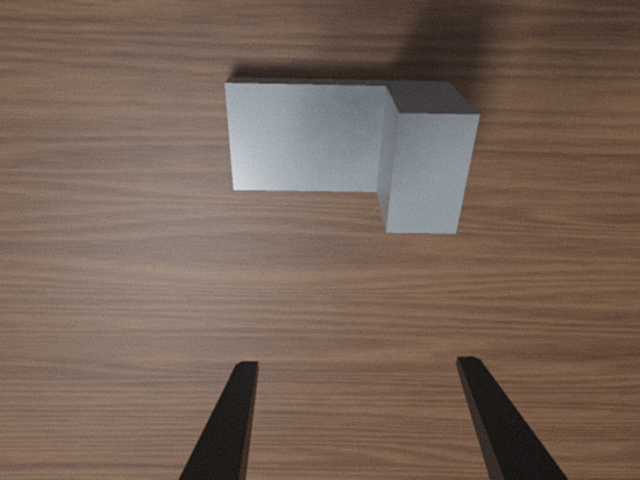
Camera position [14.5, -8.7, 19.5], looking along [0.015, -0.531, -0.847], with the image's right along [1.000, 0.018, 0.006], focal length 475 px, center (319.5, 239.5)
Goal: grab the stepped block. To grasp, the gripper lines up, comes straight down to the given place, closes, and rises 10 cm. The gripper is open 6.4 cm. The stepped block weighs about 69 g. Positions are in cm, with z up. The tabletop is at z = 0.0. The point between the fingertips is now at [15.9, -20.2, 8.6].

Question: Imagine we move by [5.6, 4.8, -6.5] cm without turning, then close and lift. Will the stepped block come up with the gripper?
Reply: No.
